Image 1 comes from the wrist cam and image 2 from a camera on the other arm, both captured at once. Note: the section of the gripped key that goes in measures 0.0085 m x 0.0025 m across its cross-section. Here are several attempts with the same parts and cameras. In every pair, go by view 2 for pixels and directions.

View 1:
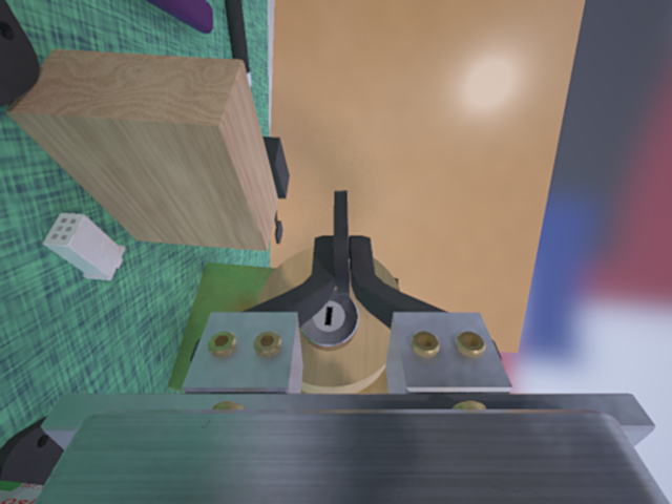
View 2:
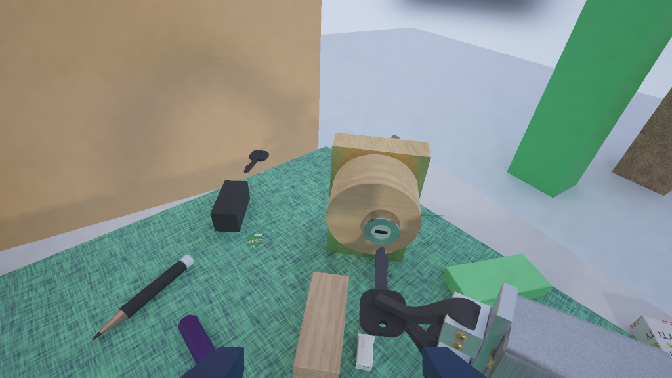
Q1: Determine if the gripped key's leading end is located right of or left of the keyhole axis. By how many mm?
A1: 1 mm right
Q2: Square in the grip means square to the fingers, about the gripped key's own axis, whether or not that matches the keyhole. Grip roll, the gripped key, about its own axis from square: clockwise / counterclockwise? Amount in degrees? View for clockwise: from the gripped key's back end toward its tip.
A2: 0°
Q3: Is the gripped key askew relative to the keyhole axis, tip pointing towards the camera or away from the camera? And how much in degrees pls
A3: 3° towards
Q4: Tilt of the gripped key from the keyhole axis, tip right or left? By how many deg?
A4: 2° left
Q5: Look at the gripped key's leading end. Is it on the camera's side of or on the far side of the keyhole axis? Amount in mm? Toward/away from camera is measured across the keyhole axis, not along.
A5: 7 mm to the camera's side
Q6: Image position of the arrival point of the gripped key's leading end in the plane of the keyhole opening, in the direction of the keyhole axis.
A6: (382, 224)

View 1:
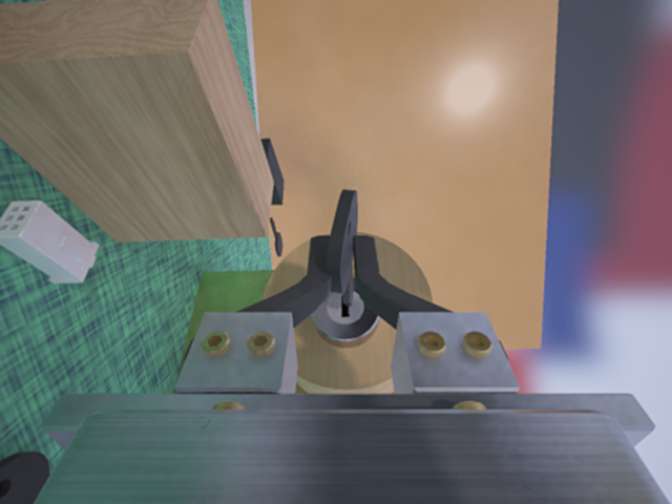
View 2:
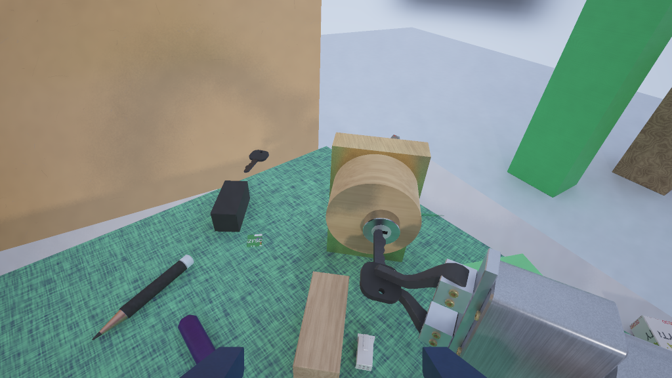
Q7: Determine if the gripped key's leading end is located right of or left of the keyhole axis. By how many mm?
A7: 1 mm left
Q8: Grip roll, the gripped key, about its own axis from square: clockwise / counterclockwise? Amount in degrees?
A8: 11° clockwise
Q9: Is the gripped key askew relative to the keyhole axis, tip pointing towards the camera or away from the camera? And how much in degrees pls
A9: 0°
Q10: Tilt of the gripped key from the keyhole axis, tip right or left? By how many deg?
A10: 2° left
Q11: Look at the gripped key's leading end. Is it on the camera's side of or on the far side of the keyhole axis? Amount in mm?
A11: 2 mm to the camera's side
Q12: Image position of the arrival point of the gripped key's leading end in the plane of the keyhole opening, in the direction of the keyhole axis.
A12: (379, 230)

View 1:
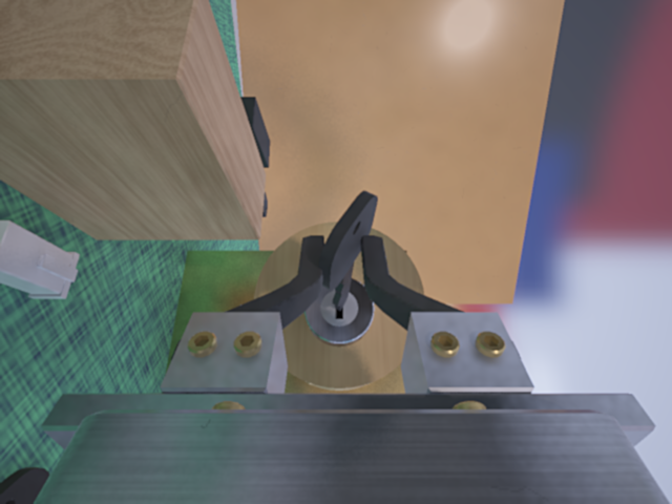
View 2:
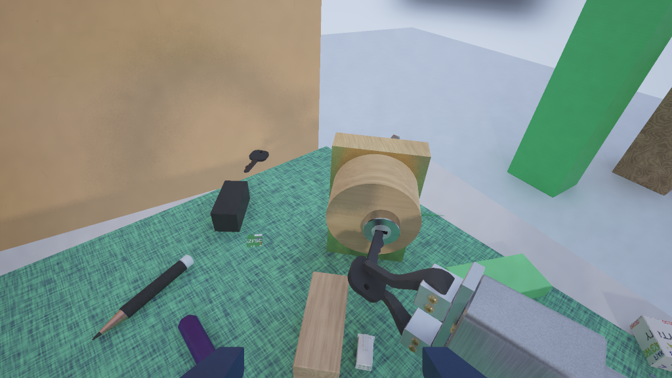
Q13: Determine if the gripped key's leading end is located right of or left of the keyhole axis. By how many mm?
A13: 0 mm
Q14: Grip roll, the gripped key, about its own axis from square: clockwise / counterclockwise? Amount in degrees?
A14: 31° clockwise
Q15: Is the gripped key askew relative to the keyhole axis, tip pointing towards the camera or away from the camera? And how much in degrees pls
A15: 4° away
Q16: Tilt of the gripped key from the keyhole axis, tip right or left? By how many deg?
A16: 9° right
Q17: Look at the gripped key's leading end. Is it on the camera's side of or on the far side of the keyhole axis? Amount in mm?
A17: 0 mm
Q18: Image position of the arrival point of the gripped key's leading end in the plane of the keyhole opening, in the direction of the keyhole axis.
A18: (380, 232)
